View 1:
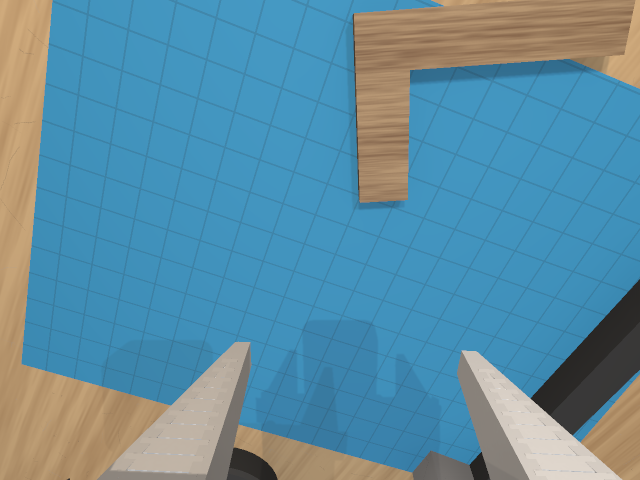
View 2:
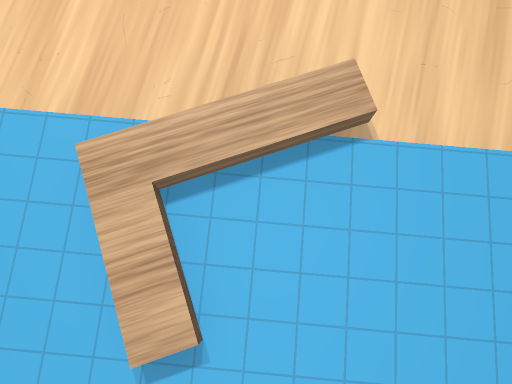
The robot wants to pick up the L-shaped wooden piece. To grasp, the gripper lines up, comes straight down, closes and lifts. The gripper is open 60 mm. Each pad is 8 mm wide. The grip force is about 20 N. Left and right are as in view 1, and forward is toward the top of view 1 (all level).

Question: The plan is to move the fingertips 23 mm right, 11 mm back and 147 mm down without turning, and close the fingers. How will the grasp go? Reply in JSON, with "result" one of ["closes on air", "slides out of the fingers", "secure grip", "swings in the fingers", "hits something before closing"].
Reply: {"result": "closes on air"}

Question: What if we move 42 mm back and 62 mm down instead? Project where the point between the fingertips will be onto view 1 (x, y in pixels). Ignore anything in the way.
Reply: [345, 342]

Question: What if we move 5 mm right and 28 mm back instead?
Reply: [366, 429]

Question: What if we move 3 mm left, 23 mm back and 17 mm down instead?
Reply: [340, 377]

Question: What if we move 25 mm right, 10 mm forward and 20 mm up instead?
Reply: [466, 381]
